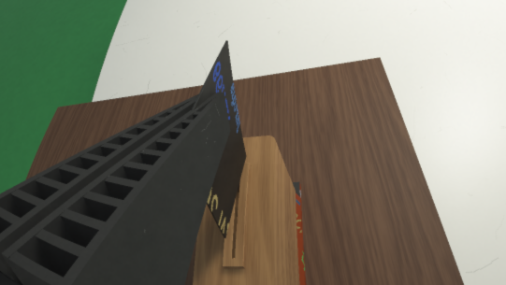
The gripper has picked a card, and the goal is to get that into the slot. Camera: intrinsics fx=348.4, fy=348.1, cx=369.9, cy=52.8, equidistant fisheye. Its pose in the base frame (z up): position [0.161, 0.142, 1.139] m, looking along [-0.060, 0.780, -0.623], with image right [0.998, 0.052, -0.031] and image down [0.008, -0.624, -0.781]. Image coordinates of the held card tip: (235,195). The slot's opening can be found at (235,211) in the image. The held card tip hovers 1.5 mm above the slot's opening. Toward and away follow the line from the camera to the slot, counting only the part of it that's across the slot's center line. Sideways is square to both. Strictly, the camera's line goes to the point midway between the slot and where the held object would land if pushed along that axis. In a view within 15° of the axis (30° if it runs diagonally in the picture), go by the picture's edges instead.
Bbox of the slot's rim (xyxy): [231, 171, 240, 256]
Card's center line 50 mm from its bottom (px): (219,141)
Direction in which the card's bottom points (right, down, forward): [-0.15, 0.78, 0.61]
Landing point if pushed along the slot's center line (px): (236,196)
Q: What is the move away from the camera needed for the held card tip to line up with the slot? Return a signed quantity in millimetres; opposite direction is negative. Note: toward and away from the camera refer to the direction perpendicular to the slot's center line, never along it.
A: -8.1
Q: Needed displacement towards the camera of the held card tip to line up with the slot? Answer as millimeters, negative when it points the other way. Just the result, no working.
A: 8.1
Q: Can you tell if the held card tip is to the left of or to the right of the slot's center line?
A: Right
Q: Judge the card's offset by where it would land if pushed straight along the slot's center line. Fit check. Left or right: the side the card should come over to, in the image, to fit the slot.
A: Left
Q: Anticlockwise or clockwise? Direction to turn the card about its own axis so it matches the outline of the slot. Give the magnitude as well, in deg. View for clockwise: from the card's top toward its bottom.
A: Anticlockwise, 8 degrees
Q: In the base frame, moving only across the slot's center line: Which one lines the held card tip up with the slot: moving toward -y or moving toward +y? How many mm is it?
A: -y, 9.4 mm
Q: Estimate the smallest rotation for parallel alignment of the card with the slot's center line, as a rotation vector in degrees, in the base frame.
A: [1, -10, 0]
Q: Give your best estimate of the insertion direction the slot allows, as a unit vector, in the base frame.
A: [0.00, 0.00, -1.00]
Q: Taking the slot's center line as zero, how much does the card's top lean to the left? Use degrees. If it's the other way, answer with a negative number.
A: -8
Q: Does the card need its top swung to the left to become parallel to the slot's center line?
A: Yes
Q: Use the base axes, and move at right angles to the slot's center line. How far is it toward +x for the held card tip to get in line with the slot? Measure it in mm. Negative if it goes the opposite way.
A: 2.3
